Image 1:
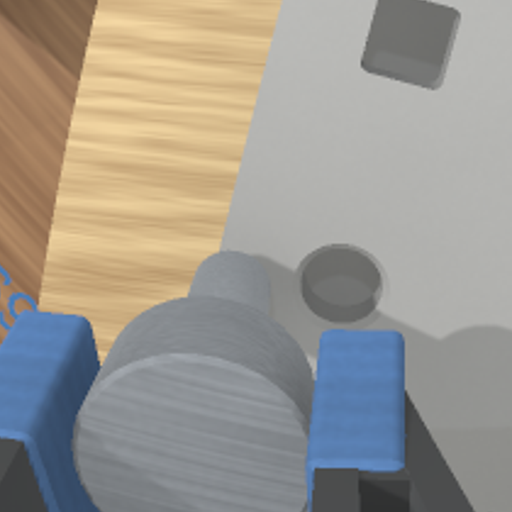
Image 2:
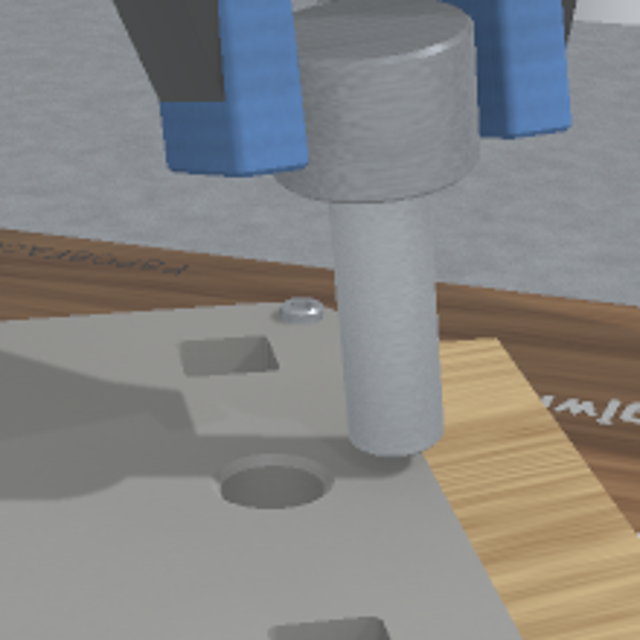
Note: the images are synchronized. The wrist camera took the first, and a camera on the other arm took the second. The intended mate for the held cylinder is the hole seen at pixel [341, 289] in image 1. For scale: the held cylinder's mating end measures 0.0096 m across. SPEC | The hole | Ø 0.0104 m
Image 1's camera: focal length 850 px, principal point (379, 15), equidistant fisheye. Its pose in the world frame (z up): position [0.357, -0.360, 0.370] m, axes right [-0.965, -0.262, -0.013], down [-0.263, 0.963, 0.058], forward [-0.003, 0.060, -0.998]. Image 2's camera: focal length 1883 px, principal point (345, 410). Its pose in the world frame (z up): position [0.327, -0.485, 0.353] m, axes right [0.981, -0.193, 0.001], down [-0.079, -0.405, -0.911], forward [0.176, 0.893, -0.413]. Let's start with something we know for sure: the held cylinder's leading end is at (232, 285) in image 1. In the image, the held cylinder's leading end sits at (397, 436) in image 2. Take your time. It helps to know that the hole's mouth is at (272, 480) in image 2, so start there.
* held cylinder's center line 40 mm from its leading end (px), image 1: (196, 452)
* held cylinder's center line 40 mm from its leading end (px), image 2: (367, 51)
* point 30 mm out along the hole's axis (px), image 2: (267, 188)
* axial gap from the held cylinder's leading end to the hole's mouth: 2 mm
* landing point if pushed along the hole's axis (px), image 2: (396, 458)
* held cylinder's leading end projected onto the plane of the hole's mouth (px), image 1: (235, 278)

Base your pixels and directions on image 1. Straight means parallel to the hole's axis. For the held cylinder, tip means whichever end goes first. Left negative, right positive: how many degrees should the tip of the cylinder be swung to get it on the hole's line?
5°

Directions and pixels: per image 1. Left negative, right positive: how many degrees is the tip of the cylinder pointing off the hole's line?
-5°

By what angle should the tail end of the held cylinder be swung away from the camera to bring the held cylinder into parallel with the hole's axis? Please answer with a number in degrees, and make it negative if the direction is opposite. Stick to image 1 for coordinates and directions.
3

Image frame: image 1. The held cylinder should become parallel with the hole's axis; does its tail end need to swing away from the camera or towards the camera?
away
